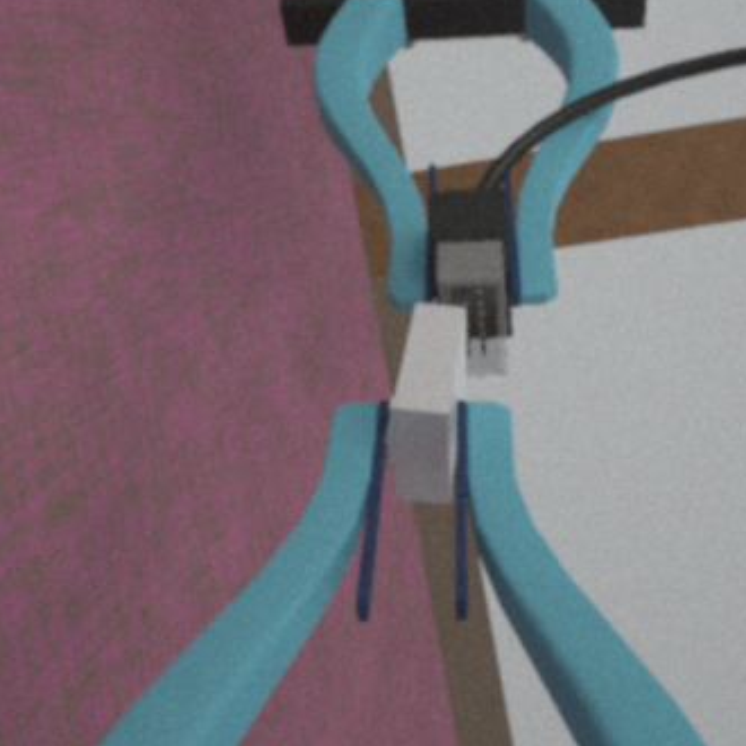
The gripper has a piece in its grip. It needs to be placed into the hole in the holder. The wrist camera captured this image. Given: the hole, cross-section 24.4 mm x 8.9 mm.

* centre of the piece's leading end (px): [441, 349]
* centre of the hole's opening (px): [474, 331]
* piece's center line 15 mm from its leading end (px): [428, 421]
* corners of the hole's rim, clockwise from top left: [446, 288], [495, 285], [500, 371], [454, 373]
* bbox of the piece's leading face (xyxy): [416, 301, 466, 393]
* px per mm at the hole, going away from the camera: 3.5
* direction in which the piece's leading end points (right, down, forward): [0.11, -0.63, 0.76]
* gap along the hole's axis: 8.0 mm
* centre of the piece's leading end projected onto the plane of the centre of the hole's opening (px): [442, 314]
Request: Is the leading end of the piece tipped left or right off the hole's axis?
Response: right
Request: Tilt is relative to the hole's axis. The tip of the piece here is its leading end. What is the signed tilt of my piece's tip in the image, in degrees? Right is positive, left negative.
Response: 8°
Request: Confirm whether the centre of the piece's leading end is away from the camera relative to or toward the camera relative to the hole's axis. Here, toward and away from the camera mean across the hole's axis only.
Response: toward
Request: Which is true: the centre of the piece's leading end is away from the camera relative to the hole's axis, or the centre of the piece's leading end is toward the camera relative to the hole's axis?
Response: toward
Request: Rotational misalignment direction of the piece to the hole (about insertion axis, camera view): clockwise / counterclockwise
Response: clockwise
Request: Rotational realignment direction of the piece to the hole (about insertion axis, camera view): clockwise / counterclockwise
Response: counterclockwise
